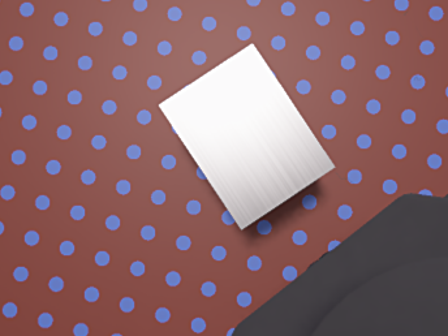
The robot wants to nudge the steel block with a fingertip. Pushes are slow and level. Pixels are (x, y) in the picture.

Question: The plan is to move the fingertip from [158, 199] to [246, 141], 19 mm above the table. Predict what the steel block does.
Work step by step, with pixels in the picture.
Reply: In the picture, it goes mostly right.
The center of mass is at [246, 140].
The push's line passes through the center of mass.
Pushing right, through the center of mass, slides it with almost no turn.
Answer: It slides along with almost no turn.
